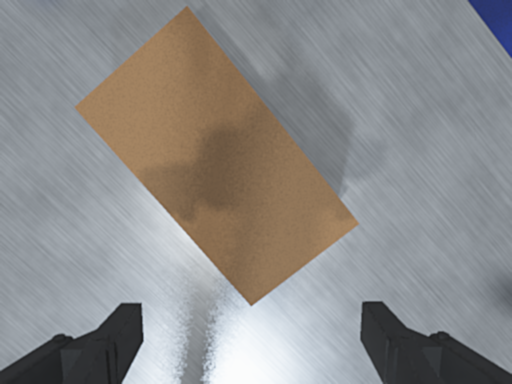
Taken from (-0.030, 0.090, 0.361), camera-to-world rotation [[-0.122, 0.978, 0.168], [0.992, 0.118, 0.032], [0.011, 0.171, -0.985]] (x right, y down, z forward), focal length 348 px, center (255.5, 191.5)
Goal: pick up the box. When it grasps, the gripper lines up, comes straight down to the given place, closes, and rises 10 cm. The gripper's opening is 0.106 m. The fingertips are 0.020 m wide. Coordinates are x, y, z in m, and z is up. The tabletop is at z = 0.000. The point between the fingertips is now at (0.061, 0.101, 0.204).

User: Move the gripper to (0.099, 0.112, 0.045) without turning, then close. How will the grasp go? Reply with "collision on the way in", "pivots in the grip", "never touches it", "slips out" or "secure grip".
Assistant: slips out

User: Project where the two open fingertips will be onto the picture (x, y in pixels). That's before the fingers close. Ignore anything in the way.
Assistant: (203, 270) and (313, 269)

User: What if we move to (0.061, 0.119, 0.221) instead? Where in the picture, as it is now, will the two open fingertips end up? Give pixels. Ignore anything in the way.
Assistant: (172, 346) and (412, 344)

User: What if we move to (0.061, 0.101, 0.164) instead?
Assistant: (163, 285) and (340, 284)

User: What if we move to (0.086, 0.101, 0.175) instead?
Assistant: (155, 334) and (337, 333)

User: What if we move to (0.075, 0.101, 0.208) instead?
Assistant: (138, 352) and (358, 351)

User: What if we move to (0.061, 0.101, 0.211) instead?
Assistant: (139, 330) and (365, 328)

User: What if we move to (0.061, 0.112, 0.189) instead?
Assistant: (173, 308) and (372, 307)

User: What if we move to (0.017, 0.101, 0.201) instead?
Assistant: (151, 233) and (374, 232)

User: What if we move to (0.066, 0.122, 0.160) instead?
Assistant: (198, 295) and (370, 294)
